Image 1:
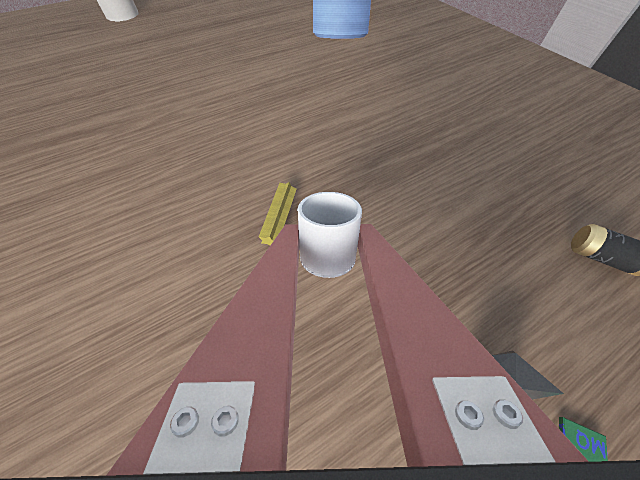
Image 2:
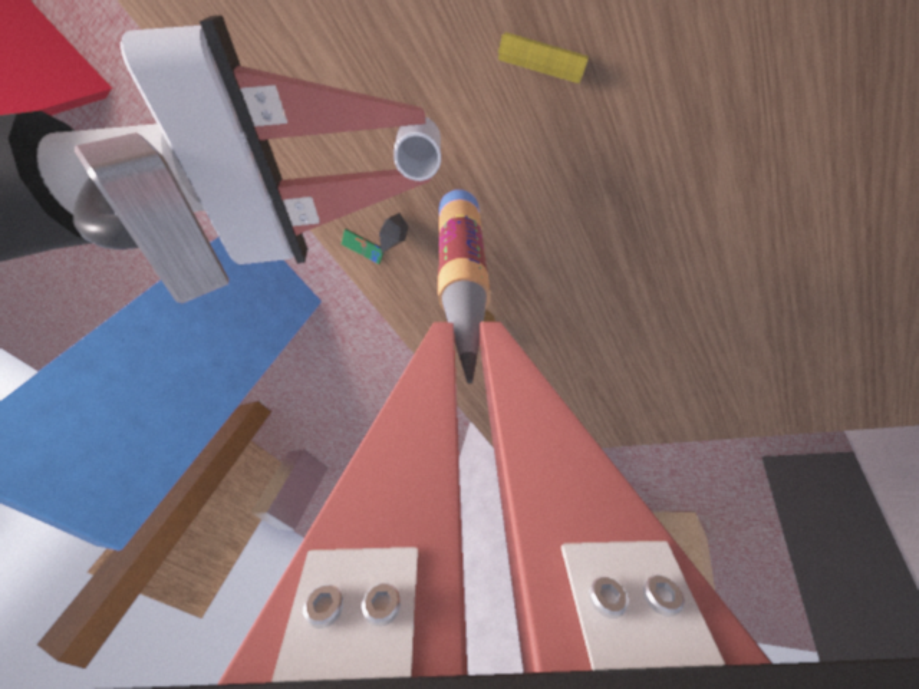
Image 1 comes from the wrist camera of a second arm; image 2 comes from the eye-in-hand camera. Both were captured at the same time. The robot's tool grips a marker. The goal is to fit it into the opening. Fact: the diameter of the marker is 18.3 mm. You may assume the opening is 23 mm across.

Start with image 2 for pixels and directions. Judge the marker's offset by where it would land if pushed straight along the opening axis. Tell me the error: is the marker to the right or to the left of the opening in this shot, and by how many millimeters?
To the right, 21.7 millimeters

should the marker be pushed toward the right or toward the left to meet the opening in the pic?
toward the left

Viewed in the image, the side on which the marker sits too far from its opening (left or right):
Right
